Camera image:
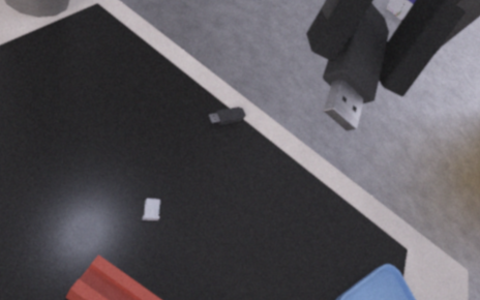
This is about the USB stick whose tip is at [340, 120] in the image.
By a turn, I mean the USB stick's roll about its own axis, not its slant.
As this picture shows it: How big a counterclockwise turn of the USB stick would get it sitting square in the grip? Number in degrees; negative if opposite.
18

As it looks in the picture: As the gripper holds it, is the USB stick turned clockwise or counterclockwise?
Clockwise
